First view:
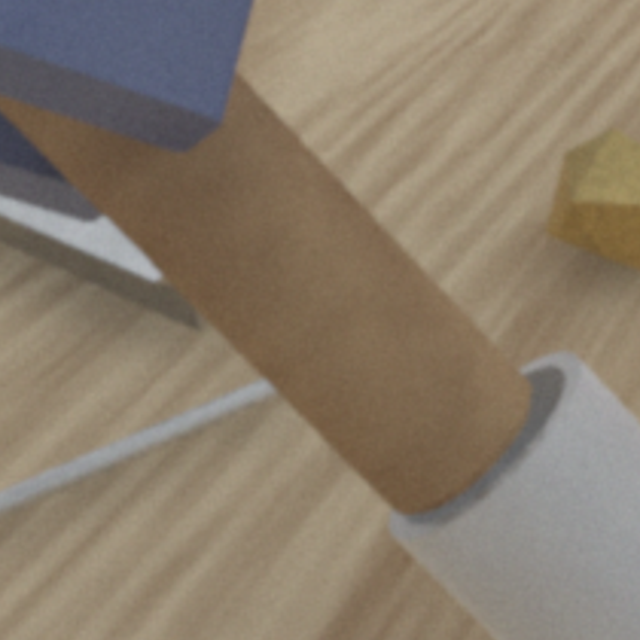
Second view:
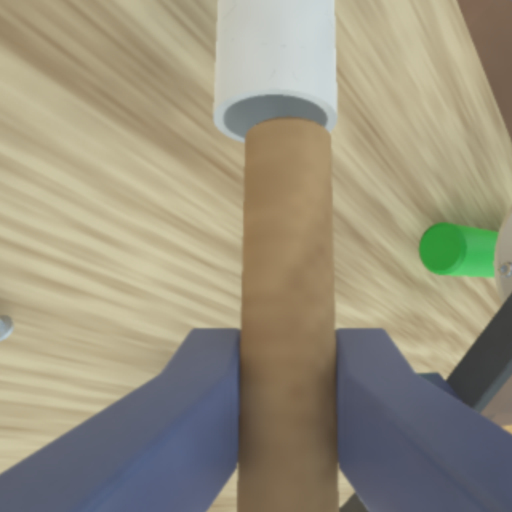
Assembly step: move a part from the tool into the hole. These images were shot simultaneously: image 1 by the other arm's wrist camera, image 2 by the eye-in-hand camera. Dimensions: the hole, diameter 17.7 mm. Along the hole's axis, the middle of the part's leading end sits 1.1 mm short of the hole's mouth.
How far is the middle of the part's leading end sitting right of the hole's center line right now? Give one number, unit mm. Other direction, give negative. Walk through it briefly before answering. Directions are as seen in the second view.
Tip at [288, 133], hole at [275, 121]
Gap along the axis ≈ 1.1 mm
Pushed straight in, it lands at [288, 127]
Its miss has a component of 12.9 px right
Scale that way ≈ 5.83 px/mm
Offset = 12.9 / 5.83 = 2.2 mm
So: 2.2
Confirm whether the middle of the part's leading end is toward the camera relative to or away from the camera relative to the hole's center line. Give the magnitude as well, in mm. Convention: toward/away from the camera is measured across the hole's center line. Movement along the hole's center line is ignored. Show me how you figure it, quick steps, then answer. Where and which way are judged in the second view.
The second view: tip at [288, 133], hole at [275, 121]
The first view: tip at [469, 453], hole at [483, 443]
Let g be the gap along the axis, d the offset away from the second view's camera, and s the offset to the right in the second view
s ≈ 2.2 mm
In the second view it looks 2.1 mm out along the axis: 0.89 g + 0.46 d - 0.01 s = 2.1
In the first view it looks -1.4 mm across the axis (right is positive): -0.92 d + 0.4 s = -1.4
Solving: g = 1.1 mm, d = 2.5 mm
So: away, 2.5 mm
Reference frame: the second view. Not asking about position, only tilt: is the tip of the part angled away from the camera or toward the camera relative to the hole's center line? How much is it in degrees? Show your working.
If it were straight, the part would be seen about 64° from end-on
It's seen about 64° from end-on
Its tail end leans 64 - 64 = 0°
So: 0°
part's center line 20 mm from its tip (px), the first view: [296, 274]
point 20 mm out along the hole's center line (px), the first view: [315, 268]
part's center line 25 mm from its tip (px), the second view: [288, 275]
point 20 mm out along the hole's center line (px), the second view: [274, 234]
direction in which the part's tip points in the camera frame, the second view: [0.00, -0.96, 0.27]
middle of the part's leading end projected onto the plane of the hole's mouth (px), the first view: [478, 463]
